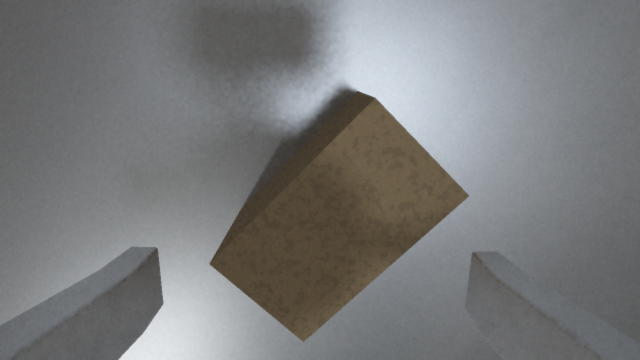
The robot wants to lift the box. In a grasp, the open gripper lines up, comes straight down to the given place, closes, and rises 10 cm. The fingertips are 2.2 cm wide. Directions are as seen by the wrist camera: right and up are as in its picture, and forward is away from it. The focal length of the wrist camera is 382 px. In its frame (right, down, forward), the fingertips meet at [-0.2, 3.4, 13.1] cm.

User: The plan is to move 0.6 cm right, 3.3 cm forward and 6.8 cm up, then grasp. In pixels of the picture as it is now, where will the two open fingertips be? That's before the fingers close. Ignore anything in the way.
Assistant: [207, 97] and [451, 102]

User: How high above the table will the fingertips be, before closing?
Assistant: 4.1 cm

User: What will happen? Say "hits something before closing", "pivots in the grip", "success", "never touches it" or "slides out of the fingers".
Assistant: slides out of the fingers
